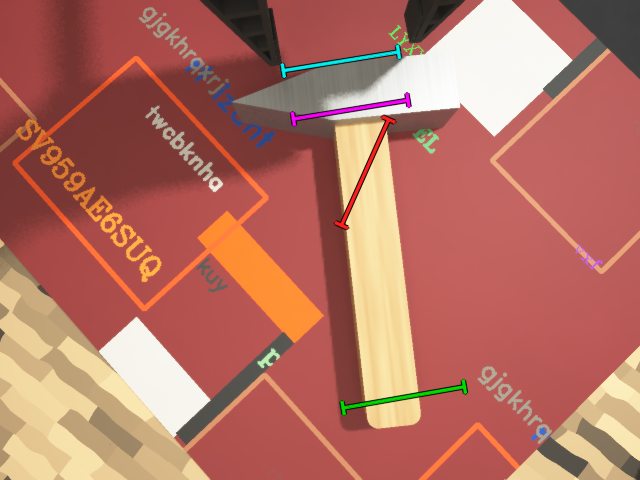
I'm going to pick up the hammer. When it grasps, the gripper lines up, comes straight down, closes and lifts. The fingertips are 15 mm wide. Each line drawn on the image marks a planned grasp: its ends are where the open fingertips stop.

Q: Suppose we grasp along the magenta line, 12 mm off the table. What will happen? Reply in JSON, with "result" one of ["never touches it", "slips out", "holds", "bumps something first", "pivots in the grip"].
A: {"result": "bumps something first"}
